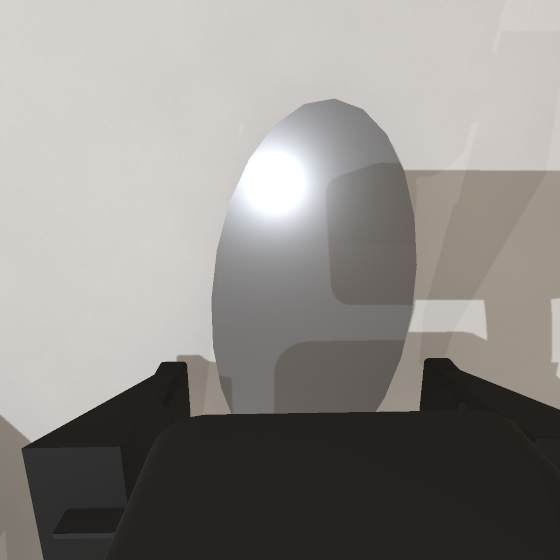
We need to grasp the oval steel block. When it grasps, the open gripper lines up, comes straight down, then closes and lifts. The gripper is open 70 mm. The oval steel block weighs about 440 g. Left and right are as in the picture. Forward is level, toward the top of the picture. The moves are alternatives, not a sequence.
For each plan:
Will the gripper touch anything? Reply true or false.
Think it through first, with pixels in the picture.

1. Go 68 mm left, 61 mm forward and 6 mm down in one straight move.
Path of the gripper's tip: (305, 387) to (56, 179)
Height above the table: 9 mm to 3 mm
After 10 mm, a finger hits the oval steel block at (403, 345).
Answer: true

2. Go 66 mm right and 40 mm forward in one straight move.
Path of the gripper's tip: (305, 387) to (544, 257)
Height above the table: 9 mm to 9 mm
After 10 mm, a finger hits the oval steel block at (214, 353).
Answer: true

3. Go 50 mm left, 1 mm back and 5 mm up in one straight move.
Path of the gripper's tip: (305, 387) to (132, 401)
Height above the table: 9 mm to 14 mm
After 10 mm, a finger hits the oval steel block at (394, 367).
Answer: true
